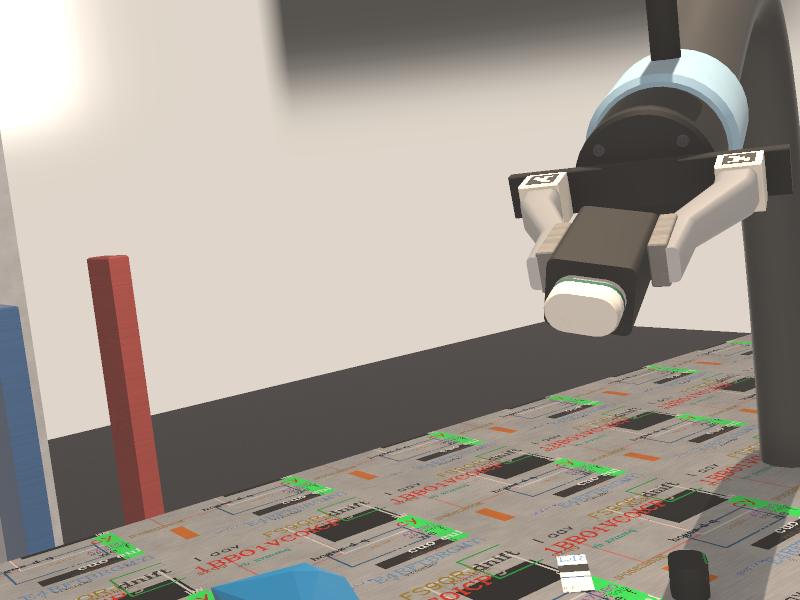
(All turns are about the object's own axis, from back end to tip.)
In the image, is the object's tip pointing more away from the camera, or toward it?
toward

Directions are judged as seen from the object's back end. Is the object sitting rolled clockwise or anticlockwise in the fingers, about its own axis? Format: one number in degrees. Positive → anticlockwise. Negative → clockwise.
12.1

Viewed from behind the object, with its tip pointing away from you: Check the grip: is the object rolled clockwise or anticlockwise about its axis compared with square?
anticlockwise

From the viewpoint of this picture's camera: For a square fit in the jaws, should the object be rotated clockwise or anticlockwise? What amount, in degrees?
anticlockwise, 12.1 degrees

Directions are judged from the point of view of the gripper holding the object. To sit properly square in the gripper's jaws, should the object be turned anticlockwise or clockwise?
clockwise
